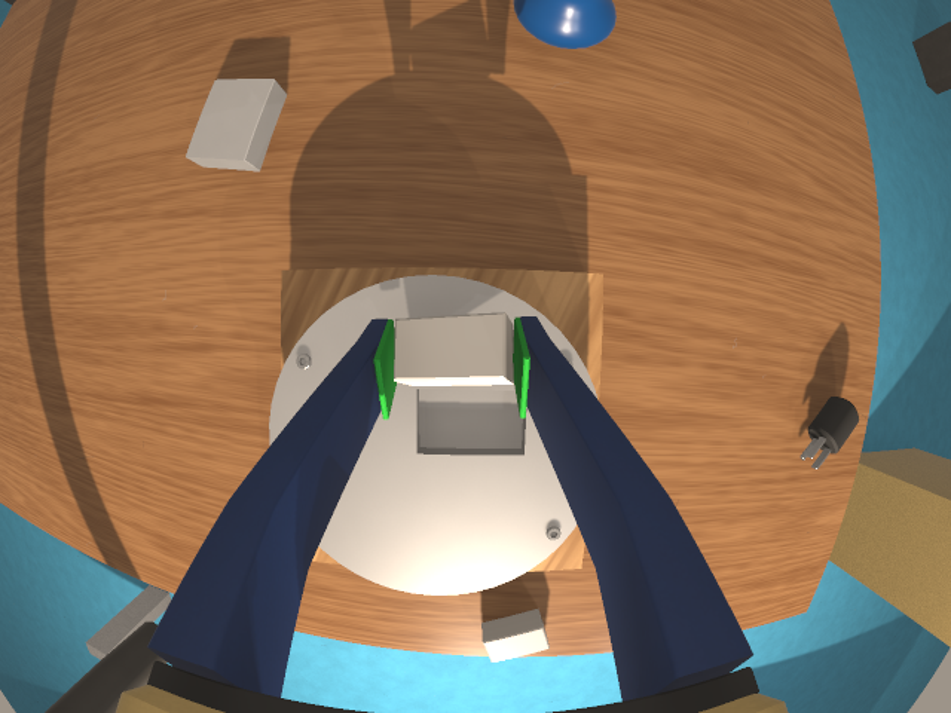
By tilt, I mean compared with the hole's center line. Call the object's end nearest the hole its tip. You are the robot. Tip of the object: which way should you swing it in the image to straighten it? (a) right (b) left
b
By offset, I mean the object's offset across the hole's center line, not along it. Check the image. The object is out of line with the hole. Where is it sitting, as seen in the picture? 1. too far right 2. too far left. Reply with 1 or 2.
2
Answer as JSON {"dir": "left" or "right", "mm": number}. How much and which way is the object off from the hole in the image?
{"dir": "left", "mm": 3}
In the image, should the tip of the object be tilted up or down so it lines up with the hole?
up
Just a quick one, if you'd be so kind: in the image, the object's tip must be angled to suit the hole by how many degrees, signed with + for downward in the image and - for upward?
-14°
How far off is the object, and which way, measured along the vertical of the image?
29 mm toward the top
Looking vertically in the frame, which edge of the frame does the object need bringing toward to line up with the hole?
The bottom edge
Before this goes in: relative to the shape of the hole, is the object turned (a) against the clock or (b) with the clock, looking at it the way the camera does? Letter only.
a
